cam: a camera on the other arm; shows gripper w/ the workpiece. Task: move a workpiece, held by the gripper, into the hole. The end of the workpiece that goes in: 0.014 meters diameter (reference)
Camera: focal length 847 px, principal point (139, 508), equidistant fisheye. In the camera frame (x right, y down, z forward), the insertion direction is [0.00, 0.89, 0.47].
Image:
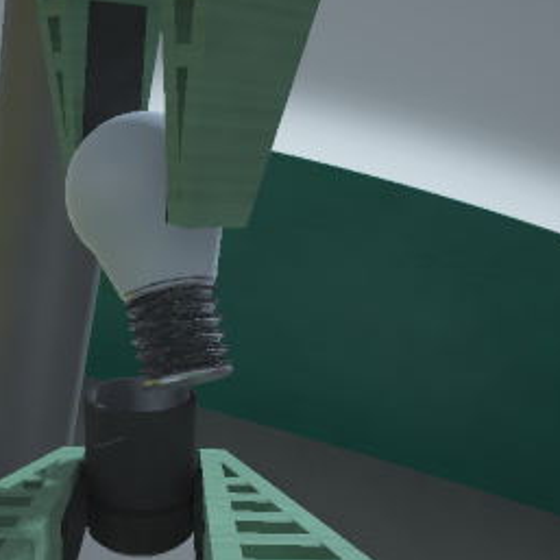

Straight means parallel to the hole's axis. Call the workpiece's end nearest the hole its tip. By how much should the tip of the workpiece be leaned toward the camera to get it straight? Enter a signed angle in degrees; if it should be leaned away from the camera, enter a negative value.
-24.7°
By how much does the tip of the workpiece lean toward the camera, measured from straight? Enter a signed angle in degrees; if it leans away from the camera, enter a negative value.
24.7°
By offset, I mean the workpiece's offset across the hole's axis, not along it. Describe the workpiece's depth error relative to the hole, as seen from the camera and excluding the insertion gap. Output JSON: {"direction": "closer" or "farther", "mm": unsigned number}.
{"direction": "closer", "mm": 3.0}
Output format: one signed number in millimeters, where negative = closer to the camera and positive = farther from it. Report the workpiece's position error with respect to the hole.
-3.0
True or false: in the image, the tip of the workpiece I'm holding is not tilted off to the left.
True
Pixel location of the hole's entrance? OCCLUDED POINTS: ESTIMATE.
(140, 394)
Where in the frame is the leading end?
(188, 382)
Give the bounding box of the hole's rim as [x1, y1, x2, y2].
[92, 378, 189, 411]
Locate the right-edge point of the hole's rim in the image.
(189, 394)
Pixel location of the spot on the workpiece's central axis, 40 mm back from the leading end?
(133, 129)
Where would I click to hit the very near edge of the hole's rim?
(139, 411)
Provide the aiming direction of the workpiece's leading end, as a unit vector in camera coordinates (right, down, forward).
[0.20, 0.98, 0.05]
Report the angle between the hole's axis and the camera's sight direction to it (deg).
70.0°
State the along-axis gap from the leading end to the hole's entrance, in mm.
3.0 mm
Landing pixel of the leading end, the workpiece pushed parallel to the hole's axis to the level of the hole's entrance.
(187, 401)
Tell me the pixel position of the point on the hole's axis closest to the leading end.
(140, 375)
